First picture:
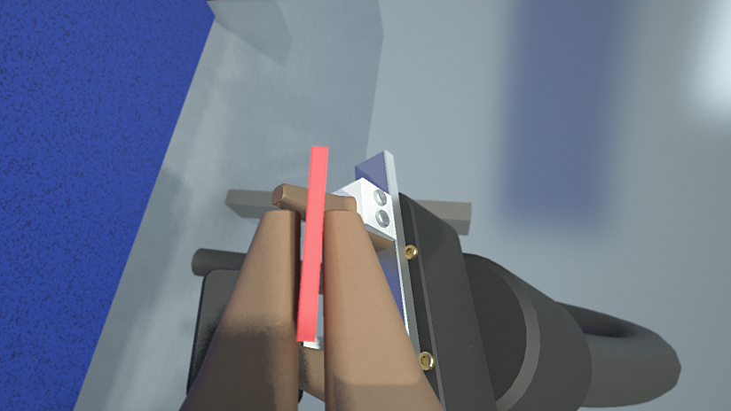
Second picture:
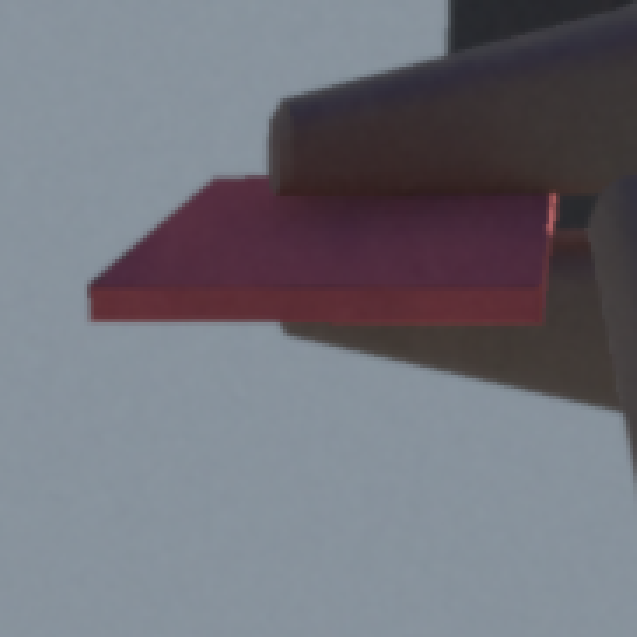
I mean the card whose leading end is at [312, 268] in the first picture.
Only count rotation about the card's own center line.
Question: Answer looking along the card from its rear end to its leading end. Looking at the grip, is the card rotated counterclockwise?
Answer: No

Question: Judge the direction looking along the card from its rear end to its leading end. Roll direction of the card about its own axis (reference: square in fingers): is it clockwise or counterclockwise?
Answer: Clockwise
